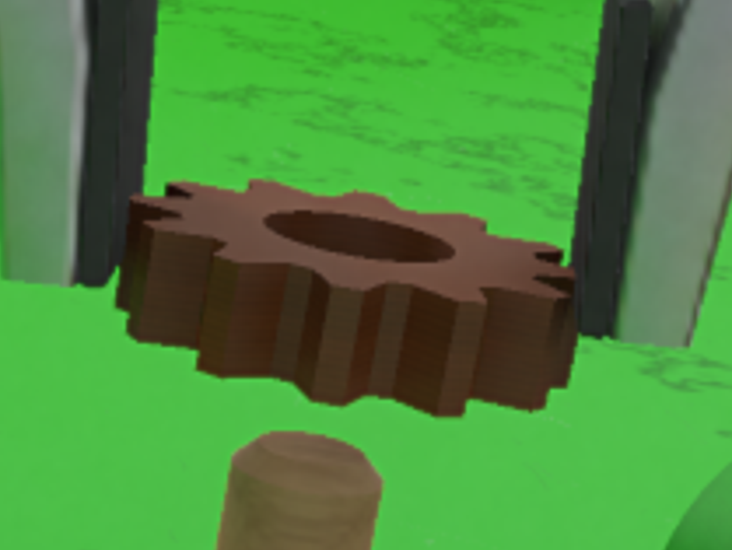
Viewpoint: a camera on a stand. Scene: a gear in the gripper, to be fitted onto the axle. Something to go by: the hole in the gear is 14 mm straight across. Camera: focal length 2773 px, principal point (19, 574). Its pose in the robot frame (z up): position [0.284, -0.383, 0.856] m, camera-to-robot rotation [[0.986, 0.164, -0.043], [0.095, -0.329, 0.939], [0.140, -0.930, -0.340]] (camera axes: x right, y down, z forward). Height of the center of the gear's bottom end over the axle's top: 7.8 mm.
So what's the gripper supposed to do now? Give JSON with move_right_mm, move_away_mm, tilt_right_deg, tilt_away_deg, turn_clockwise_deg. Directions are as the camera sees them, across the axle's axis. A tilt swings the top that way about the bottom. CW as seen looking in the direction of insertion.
{"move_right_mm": -0.6, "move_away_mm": -0.8, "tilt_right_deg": 0, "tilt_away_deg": 0, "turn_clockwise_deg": 0}

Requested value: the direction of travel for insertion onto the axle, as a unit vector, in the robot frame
[0.00, 0.00, -1.00]

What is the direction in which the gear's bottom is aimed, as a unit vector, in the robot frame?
[0.00, 0.00, -1.00]

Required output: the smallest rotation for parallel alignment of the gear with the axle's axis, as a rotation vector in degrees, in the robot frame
[0, 0, 0]

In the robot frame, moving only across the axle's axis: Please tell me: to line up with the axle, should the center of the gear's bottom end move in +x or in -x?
-x

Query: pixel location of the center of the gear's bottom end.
(339, 345)

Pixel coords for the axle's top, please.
(311, 447)

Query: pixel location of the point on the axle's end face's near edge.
(308, 463)

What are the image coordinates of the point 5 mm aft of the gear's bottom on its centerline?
(351, 279)

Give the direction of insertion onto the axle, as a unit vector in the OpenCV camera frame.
[-0.14, 0.93, 0.34]

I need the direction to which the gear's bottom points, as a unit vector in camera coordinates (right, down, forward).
[-0.14, 0.93, 0.34]

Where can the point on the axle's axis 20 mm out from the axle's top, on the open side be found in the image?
(361, 182)

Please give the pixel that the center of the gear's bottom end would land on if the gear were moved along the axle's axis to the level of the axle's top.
(320, 446)
